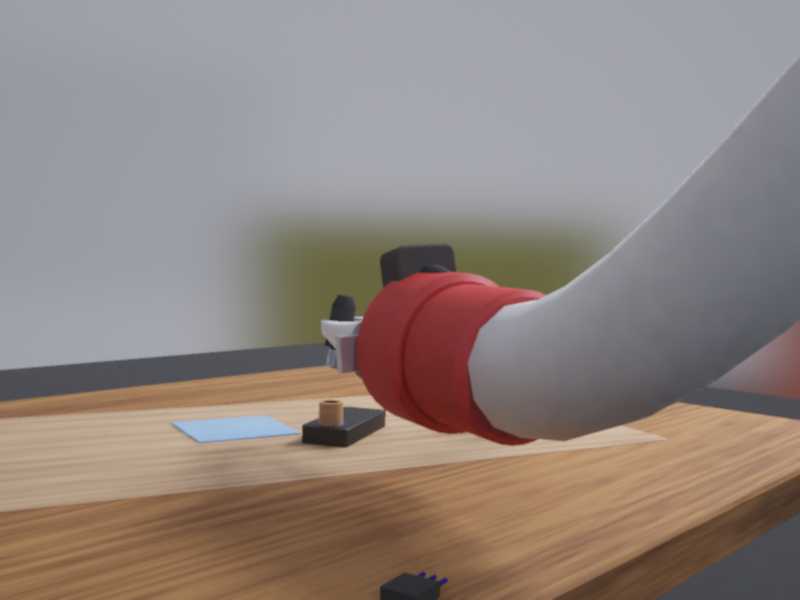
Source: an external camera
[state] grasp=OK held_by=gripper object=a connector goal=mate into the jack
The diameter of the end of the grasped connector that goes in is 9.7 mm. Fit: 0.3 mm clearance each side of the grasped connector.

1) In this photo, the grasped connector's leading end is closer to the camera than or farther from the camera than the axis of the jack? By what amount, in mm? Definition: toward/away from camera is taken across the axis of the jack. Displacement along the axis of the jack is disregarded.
Can't tell exactly from this view: probably between 6.0 mm closer and 10.0 mm farther. A closer look or another angle would help.

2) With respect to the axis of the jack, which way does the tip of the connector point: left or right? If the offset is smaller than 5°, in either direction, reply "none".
left

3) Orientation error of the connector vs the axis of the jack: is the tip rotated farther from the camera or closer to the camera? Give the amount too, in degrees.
4.0° closer

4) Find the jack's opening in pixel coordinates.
[331, 401]

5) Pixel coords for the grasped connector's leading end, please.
[332, 368]

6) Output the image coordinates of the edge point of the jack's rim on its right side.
[338, 401]

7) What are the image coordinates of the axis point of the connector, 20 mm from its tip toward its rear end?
[338, 338]

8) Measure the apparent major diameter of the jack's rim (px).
15

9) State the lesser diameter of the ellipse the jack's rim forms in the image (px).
3

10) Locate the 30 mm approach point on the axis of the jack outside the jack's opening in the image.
[332, 357]

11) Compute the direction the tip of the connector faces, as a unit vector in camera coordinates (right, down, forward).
[-0.18, 0.98, -0.02]

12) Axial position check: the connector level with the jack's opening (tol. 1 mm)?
no

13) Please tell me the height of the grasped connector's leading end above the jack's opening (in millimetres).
23.2

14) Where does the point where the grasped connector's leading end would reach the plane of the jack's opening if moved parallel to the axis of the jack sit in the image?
[332, 401]

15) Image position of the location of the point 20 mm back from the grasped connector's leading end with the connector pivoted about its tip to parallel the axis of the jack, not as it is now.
[333, 338]
